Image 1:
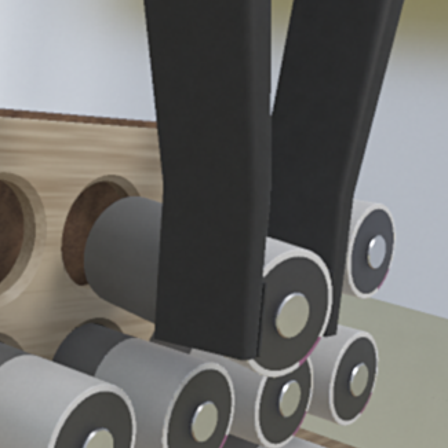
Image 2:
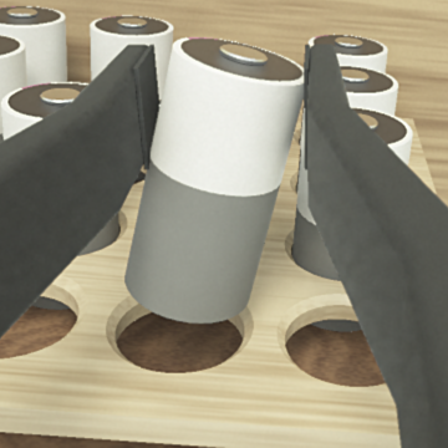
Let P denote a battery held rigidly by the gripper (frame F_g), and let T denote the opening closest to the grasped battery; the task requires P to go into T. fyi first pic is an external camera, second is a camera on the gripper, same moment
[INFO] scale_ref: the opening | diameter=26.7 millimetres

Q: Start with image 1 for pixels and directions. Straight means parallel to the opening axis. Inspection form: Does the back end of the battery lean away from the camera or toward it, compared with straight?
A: The back end leans 9° toward the camera.

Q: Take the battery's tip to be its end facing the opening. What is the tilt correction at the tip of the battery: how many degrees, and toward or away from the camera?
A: 9° toward the camera

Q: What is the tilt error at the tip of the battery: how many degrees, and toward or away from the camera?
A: 9° away from the camera

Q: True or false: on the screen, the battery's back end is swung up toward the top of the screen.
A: False

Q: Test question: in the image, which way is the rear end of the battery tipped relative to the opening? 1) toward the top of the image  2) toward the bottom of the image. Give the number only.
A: 2

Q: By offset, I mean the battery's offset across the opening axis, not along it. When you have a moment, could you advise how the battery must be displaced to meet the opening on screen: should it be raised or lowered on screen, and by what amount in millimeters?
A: Raised, 1.8 mm

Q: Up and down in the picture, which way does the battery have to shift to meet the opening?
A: Up

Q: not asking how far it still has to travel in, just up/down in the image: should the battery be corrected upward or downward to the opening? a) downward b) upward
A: b
